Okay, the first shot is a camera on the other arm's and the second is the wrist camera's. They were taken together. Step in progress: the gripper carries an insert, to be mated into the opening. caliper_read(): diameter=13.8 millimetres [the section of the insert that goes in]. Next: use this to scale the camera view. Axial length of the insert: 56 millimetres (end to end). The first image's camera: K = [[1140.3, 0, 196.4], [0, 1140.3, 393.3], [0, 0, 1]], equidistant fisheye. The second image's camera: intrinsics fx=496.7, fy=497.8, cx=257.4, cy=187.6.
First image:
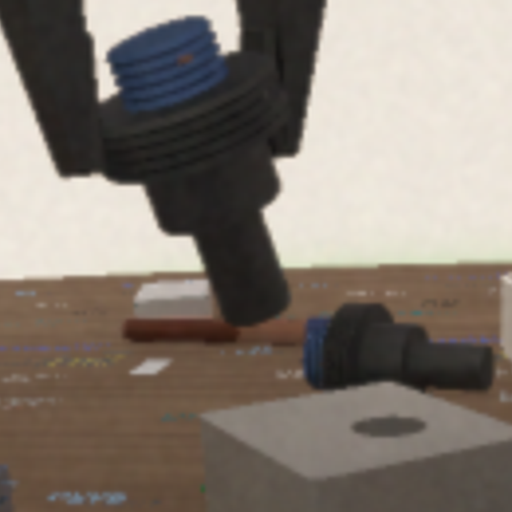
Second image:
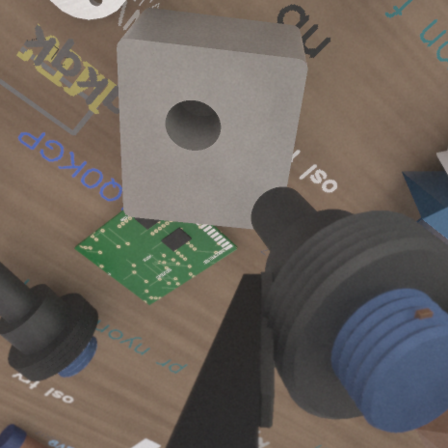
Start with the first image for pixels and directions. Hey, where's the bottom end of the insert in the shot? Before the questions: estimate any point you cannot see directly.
(258, 308)
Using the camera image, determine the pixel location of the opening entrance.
(389, 426)
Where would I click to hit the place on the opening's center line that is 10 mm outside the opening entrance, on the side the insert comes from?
(387, 377)
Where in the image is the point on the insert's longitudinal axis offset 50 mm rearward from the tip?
(167, 66)
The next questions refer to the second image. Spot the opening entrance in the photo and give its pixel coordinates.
(193, 126)
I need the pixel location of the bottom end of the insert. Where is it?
(276, 211)
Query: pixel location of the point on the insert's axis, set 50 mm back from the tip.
(400, 357)
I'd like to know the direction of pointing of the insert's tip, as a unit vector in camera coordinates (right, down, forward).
[-0.35, -0.41, 0.84]
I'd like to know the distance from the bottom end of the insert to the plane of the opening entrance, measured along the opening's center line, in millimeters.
26 mm
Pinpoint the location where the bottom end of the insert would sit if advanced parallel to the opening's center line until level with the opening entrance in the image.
(275, 158)
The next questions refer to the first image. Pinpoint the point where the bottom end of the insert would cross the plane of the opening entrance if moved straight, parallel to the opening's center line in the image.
(266, 437)
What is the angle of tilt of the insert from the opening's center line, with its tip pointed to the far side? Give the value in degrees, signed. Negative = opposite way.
18
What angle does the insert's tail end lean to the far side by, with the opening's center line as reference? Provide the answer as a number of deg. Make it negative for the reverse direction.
-18
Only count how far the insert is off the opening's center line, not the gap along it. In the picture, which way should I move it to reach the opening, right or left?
right
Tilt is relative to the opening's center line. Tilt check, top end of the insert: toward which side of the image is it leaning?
Left
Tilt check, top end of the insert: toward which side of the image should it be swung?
Right
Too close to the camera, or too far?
Too close.
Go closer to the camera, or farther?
Farther.
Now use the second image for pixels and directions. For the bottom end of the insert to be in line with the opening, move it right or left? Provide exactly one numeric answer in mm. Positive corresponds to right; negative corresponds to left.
-24
